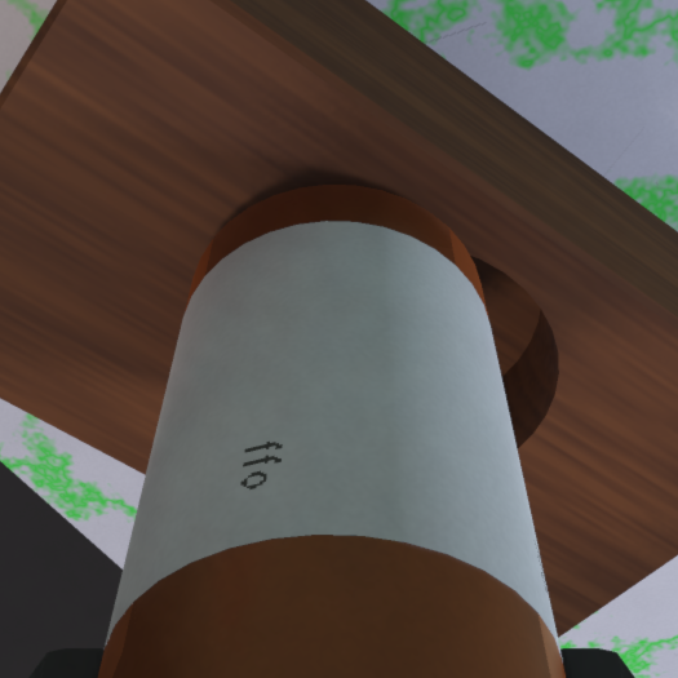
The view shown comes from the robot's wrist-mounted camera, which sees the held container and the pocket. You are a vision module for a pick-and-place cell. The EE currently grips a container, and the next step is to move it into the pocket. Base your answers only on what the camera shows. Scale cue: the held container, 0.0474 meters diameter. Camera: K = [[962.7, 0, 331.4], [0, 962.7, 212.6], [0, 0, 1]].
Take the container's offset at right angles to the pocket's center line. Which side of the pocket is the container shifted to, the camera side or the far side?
The camera side, 16 mm.
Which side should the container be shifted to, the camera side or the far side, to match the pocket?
The far side, 16 mm.
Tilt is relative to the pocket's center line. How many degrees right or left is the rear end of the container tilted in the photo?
1.9° right.
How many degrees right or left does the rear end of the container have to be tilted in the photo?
1.9° left.
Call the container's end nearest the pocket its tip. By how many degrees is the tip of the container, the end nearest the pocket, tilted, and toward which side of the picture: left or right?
1.9° to the left
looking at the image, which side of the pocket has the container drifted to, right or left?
left
